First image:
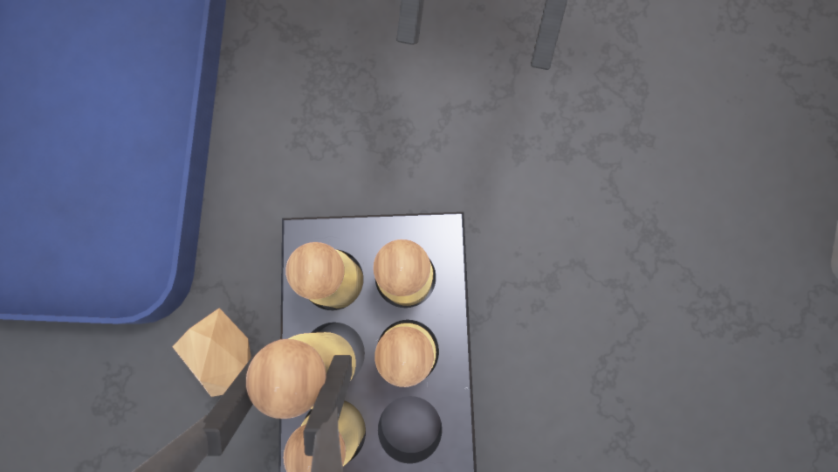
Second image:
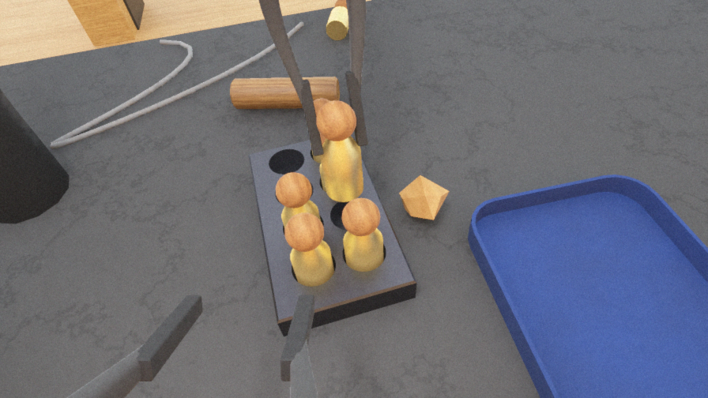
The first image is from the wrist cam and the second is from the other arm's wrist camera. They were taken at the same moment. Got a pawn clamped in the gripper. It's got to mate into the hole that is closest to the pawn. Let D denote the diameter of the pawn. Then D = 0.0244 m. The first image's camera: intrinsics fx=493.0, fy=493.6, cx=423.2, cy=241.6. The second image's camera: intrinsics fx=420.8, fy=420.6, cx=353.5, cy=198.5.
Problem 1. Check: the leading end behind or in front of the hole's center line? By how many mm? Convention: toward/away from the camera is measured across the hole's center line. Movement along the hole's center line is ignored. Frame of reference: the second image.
2 mm behind
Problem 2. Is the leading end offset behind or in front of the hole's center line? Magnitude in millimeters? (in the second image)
2 mm behind
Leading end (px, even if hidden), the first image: (325, 363)
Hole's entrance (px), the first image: (333, 354)
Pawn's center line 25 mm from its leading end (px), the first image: (310, 369)
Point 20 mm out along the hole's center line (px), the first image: (324, 356)
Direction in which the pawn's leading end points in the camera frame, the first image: [0.00, 0.17, 0.99]
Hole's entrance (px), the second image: (350, 213)
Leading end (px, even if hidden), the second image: (344, 188)
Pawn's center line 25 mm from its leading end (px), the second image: (341, 160)
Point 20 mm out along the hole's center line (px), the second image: (348, 194)
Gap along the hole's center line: 24 mm
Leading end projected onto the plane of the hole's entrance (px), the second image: (347, 211)
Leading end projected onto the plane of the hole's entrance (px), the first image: (336, 359)
